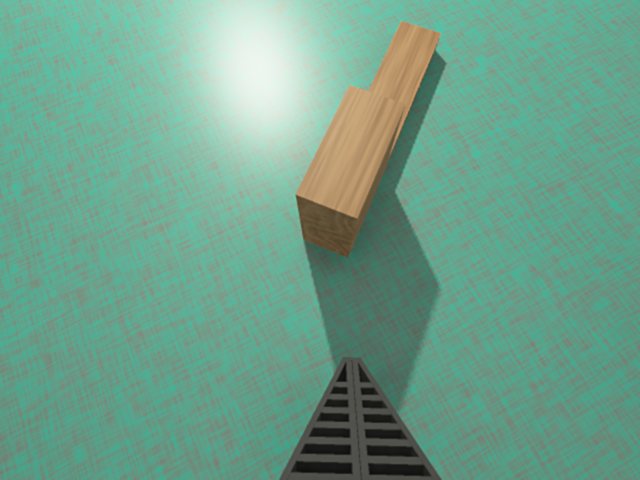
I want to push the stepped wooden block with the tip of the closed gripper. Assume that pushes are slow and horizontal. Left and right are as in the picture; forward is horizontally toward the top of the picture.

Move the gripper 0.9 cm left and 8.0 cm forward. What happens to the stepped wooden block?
It slides, and turns clockwise by about 10° (seen from above).

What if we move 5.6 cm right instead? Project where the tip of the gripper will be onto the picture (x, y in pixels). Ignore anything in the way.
(502, 367)

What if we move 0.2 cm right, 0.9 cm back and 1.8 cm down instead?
(354, 391)

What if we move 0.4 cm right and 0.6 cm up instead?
(363, 369)

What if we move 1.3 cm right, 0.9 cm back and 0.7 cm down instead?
(385, 393)

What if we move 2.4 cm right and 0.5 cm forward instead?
(415, 354)

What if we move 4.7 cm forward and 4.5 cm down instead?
(342, 270)

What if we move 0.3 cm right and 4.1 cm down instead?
(351, 366)
